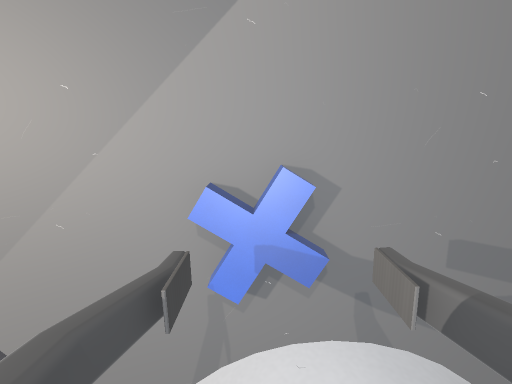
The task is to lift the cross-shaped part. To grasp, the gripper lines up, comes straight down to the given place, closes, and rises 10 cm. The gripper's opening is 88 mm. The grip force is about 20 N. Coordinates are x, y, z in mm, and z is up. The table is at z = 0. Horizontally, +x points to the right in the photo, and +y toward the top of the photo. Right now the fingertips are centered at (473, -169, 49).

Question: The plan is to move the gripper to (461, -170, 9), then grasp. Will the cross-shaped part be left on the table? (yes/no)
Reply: no

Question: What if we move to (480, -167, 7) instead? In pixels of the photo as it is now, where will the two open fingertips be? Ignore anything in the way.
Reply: (217, 234) and (357, 231)

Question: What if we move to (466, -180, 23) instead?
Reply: (191, 264) and (342, 261)

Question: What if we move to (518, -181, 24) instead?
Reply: (279, 268) and (431, 266)
